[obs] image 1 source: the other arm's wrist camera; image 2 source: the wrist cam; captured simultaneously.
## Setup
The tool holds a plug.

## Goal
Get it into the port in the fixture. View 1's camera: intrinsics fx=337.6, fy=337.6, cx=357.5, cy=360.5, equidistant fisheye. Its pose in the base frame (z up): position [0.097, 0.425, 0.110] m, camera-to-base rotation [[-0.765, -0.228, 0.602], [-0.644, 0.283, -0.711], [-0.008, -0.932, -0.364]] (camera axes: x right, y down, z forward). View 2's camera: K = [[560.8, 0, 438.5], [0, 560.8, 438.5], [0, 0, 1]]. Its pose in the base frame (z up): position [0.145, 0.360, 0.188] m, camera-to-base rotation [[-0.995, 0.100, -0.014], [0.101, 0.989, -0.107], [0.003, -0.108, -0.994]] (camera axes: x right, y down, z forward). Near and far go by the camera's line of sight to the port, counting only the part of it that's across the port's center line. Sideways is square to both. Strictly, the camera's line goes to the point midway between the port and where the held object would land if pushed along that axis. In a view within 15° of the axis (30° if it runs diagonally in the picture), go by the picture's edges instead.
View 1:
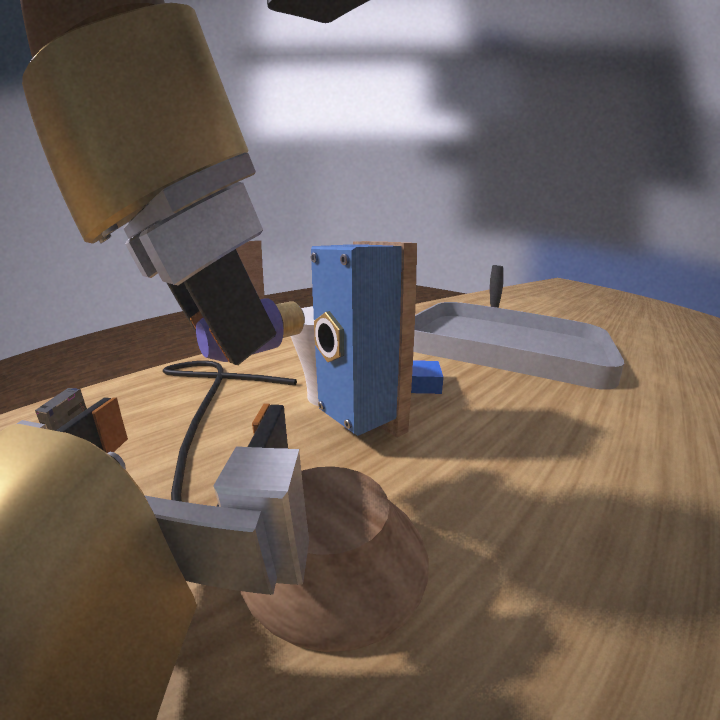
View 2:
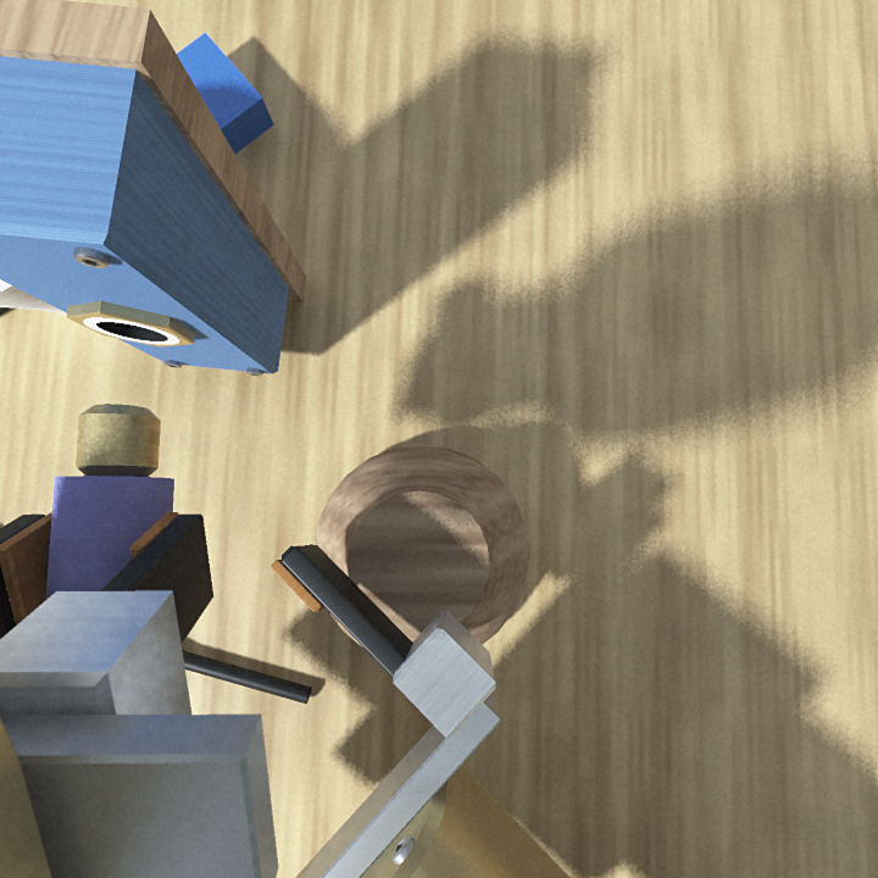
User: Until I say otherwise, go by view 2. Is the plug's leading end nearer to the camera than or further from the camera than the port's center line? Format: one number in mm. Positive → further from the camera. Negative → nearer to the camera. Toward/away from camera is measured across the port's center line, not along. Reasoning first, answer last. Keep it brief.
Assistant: View 2: tip at (121, 408), port at (133, 332)
View 1: tip at (298, 317), port at (325, 337)
Let g be the gap along the axis, d the offset away from view 2's camera, and s the offset to the right in view 2
s ≈ 0.2 mm
In view 2 it looks 15.3 mm out along the axis: 0.98 g + 0.21 d = 15.3
In view 1 it looks -11.4 mm across the axis (down is positive): 0.64 d + 0.77 s = -11.4
Solving: g = 19.5 mm, d = -18.1 mm
Answer: -18.1
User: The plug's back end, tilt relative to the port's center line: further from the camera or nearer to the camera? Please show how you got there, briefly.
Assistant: If it were straight, the plug would be seen about 85° from end-on
It's seen about 82° from end-on
Its back end leans 85 - 82 = 3° nearer to the camera, so its tip points further from the camera
Answer: Nearer
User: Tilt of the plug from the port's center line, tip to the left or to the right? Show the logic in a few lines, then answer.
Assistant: Tip at (121, 408)
30 mm back along its center line: (112, 560)
If it were straight, that would be at (96, 559)
The difference has a component of 15.6 px to the right
At about 5.94 px/mm, that's 15.6 / 5.94 = 2.6 mm
Its back end leans asin(2.6 / 30) = 5° that way, so its tip points to the left
Answer: Left
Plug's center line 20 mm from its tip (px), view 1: (256, 326)
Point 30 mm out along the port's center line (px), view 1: (270, 351)
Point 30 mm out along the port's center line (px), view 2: (112, 460)
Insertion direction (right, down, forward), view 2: [0.10, -0.99, 0.11]
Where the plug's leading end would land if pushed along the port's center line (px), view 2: (137, 313)
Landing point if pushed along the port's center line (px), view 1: (335, 310)
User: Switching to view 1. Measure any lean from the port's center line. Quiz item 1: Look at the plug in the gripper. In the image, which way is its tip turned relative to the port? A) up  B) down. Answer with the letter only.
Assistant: A
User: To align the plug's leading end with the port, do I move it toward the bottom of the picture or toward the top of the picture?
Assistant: Down
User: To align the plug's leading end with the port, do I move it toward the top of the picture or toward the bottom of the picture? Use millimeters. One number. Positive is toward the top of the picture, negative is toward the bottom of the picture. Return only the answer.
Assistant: -12.0
